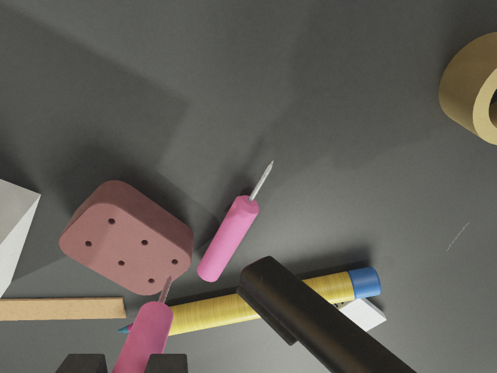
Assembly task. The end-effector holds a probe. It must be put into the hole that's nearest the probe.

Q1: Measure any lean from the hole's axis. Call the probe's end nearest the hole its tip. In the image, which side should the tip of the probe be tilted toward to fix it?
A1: Left

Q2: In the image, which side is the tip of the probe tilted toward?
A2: Right

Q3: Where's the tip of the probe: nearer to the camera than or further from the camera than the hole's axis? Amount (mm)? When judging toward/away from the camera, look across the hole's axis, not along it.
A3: nearer, 3 mm

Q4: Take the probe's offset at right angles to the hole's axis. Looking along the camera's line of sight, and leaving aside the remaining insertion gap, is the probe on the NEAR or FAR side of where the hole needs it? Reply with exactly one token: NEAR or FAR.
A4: NEAR

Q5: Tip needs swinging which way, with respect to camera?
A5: Toward the camera.

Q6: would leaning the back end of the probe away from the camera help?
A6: yes

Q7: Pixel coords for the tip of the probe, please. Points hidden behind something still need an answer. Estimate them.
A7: [170, 275]

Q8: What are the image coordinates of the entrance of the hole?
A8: [174, 262]

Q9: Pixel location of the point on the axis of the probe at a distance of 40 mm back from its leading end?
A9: [137, 364]

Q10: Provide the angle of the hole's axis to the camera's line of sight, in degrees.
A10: 45°

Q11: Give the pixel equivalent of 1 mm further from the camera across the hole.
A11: 1.8

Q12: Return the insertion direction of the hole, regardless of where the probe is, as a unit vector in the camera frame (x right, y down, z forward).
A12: [-0.06, -0.53, 0.84]

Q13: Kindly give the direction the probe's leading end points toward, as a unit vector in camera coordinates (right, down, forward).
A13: [0.00, -0.33, 0.94]

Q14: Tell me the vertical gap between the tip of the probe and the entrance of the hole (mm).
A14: 10 mm

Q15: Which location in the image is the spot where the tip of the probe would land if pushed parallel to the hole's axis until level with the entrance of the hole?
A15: [174, 255]

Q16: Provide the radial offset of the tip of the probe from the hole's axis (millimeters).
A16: 3 mm
